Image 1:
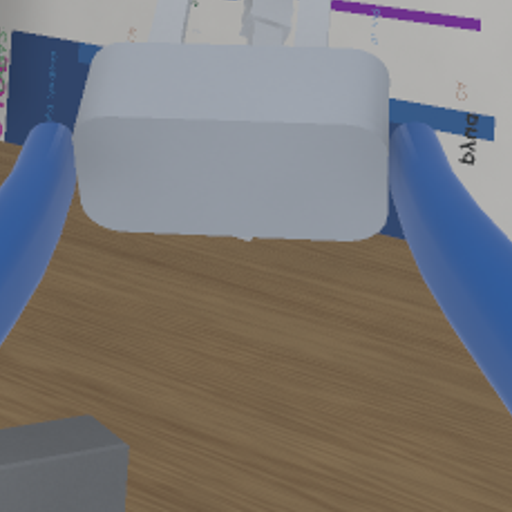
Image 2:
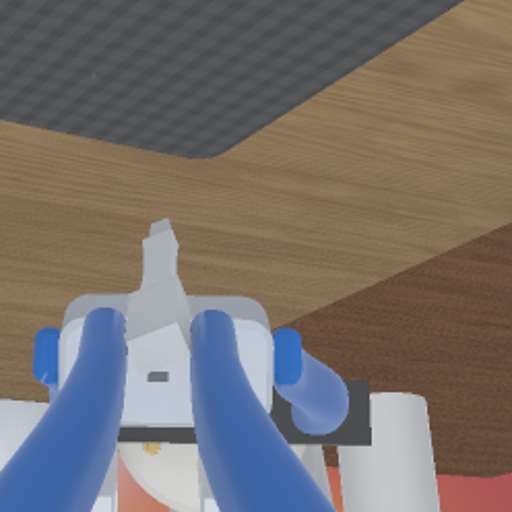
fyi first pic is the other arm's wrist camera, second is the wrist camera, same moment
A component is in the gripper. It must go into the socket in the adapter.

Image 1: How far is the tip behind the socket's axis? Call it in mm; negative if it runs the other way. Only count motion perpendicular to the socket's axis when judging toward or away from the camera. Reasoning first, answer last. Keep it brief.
Image 1: tip at (241, 235), socket at (231, 95)
Image 2: tip at (160, 224), socket at (158, 376)
Let g be the gap along the axis, d the offset away from image 1's camera, and s the offset to the right in image 1
s ≈ 4.3 mm
In image 1 it looks -21.1 mm out along the axis: 0.69 g - 0.72 d + 0.01 s = -21.1
In image 2 it looks -28.1 mm out along the axis: 0.35 g - 0.93 d - 0.12 s = -28.1
Solving: g = 0.5 mm, d = 29.9 mm
So: 29.9
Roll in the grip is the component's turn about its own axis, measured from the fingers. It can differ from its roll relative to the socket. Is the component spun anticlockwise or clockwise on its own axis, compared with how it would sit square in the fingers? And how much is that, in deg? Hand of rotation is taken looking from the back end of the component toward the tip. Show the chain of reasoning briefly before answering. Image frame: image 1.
Across its tip, its midline runs from (230, 232) to (252, 239)
Square in the fingers, that would run from (230, 235) to (253, 236)
So it's rolled about 23° anticlockwise
So: 23° anticlockwise
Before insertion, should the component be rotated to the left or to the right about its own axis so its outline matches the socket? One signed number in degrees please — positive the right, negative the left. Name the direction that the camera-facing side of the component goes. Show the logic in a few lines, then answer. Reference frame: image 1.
Across its tip, its midline runs from (230, 232) to (252, 239)
Matched to the socket, that would run from (230, 235) to (253, 236)
So it's rolled about 23° to the right
So: -23
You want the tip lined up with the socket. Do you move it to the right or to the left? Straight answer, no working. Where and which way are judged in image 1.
left
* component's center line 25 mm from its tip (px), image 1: (254, 122)
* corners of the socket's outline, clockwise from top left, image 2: (147, 371), (168, 371), (168, 382), (147, 381)
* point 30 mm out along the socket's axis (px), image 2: (157, 440)
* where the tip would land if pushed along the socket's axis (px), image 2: (160, 223)
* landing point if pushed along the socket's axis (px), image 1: (241, 239)
